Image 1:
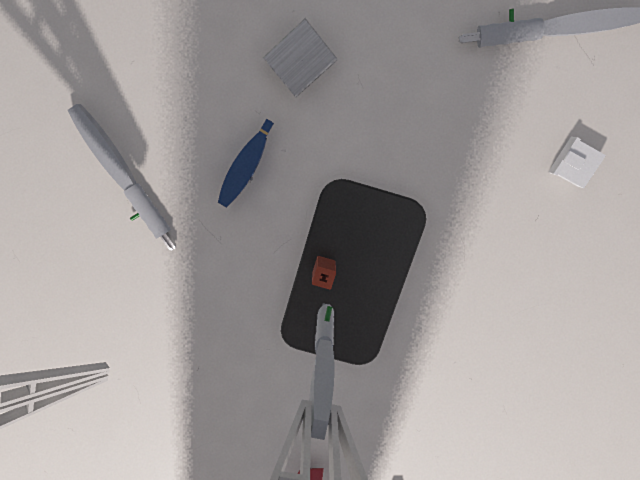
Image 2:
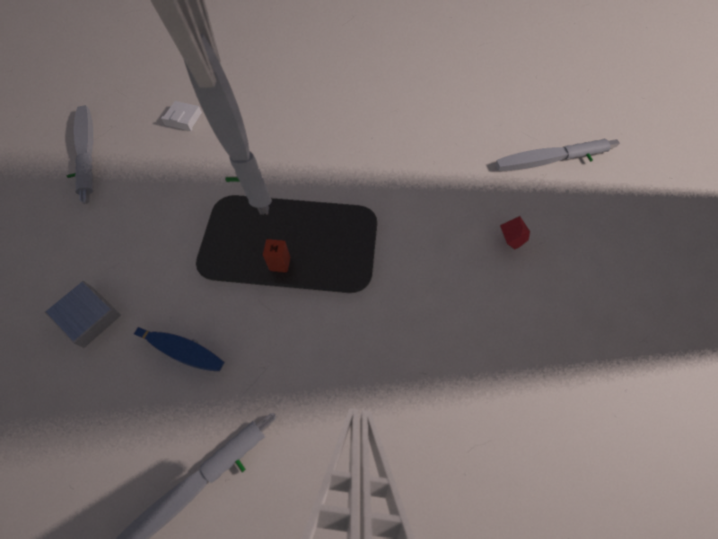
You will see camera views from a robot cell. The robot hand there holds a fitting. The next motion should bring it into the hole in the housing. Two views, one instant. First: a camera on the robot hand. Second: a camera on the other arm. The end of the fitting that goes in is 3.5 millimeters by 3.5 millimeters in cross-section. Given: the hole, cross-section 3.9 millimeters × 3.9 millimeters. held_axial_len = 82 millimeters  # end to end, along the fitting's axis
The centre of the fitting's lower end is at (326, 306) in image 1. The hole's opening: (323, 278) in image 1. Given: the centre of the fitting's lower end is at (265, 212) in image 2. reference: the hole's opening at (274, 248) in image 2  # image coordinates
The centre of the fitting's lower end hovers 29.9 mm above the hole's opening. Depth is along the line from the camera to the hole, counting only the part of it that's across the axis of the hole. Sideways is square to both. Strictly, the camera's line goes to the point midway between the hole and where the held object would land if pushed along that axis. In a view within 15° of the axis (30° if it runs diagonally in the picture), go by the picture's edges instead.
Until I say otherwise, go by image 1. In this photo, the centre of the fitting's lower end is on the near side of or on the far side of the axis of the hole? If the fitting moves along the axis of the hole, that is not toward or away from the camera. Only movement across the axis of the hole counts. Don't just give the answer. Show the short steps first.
Image 1: tip at (326, 306), hole at (323, 278)
Image 2: tip at (265, 212), hole at (274, 248)
Let g be the gap along the axis, d the offset away from image 1's camera, and s the offset to the right in image 1
s ≈ 1.0 mm
In image 1 it looks 12.2 mm out along the axis: 0.35 g + 0.94 d - 0.01 s = 12.2
In image 2 it looks 16.1 mm out along the axis: 0.52 g - 0.19 d + 0.83 s = 16.1
Solving: g = 30.0 mm, d = 1.8 mm
Answer: Far side
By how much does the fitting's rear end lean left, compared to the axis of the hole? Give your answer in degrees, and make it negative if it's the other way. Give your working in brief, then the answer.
Tip at (326, 306)
50 mm back along its center line: (322, 366)
If it were straight, that would be at (326, 369)
The difference has a component of 3.8 px left
At about 3.08 px/mm, that's 3.8 / 3.08 = 1.2 mm
Its rear end leans asin(1.2 / 50) = 1° that way, so its tip points right
Answer: 1
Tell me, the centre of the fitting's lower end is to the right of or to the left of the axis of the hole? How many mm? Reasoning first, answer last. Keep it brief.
Tip at (326, 306), hole at (323, 278)
Gap along the axis ≈ 29.9 mm
Pushed straight in, it lands at (326, 281)
Its miss has a component of 2.0 px right
Scale that way ≈ 2.05 px/mm
Offset = 2.0 / 2.05 = 1.0 mm
Answer: Right, 1.0 mm
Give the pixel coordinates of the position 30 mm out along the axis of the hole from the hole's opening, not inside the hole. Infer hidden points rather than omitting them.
(323, 302)
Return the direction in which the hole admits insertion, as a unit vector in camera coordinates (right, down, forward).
[0.01, -0.27, 0.96]
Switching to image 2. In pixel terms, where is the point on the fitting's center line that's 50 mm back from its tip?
(230, 130)
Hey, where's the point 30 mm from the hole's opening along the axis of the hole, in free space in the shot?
(260, 214)
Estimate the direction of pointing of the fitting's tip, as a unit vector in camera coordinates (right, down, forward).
[0.02, 0.42, 0.91]
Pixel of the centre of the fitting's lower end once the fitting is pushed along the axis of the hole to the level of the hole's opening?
(277, 246)
